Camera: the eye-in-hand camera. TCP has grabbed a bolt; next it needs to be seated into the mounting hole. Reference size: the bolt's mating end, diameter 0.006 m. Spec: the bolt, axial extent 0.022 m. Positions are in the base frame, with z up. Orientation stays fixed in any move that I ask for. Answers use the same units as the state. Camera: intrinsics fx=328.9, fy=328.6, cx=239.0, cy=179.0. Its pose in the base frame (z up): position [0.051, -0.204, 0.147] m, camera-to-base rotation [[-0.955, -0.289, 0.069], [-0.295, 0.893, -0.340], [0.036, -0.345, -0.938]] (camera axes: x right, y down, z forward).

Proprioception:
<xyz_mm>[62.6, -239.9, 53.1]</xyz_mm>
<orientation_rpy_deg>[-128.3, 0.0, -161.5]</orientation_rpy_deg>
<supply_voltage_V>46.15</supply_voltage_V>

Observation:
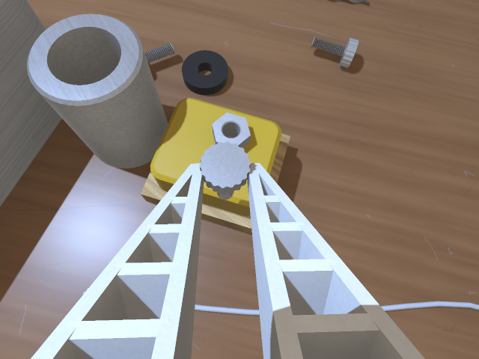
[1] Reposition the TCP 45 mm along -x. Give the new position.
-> [17.6, -239.9, 53.1]
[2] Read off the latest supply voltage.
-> 46.15 V
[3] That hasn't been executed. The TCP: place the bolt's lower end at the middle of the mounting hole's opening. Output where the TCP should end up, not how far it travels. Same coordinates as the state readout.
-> [68.8, -266.5, 47.7]
